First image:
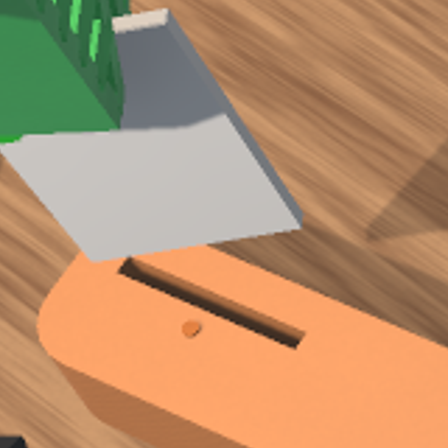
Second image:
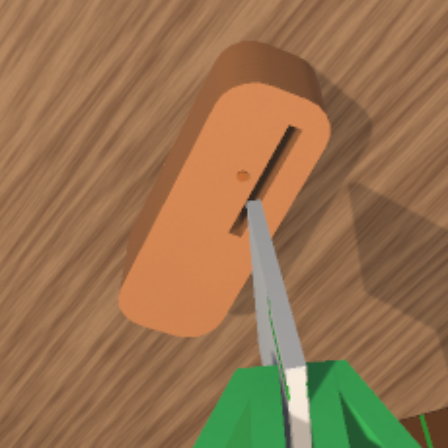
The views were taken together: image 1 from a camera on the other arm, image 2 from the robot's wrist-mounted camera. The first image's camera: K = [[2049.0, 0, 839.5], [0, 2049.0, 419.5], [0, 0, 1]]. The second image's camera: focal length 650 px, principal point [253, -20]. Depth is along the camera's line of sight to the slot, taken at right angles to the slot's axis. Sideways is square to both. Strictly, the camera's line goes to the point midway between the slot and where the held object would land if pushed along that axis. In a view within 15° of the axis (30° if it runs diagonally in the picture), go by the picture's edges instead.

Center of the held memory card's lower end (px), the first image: [198, 239]
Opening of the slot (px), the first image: [210, 302]
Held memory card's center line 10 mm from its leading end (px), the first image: [155, 181]
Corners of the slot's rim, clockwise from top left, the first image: [128, 255], [306, 332], [295, 349], [116, 272]
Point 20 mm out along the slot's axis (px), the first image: [158, 206]
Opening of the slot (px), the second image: [264, 183]
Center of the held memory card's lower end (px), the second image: [259, 273]
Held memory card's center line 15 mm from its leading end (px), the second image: [276, 347]
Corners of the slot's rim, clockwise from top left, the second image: [289, 124], [302, 129], [241, 237], [228, 233]
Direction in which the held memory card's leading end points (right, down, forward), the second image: [-0.13, -0.19, 0.97]
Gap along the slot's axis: 16.1 mm
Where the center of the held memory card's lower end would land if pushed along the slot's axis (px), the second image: [254, 199]
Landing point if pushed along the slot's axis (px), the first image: [238, 314]
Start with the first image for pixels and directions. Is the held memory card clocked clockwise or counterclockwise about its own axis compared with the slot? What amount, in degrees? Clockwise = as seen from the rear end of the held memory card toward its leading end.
28.5° counterclockwise
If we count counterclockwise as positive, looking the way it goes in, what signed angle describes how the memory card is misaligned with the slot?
28.5°
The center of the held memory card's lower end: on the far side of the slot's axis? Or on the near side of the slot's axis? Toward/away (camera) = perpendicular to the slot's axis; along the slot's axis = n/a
Near side
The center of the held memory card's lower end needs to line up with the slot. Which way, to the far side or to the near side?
Far side
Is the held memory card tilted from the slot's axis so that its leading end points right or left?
Right
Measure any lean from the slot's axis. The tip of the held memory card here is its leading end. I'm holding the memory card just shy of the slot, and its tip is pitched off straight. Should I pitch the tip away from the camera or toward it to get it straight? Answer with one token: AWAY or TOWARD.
AWAY
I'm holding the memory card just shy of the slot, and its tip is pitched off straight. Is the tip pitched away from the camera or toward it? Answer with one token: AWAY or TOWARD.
TOWARD
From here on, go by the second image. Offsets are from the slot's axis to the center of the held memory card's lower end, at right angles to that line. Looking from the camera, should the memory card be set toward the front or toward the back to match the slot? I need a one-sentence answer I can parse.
It should be set toward the front.
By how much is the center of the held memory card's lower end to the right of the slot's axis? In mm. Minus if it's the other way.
-1.9
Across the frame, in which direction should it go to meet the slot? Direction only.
right
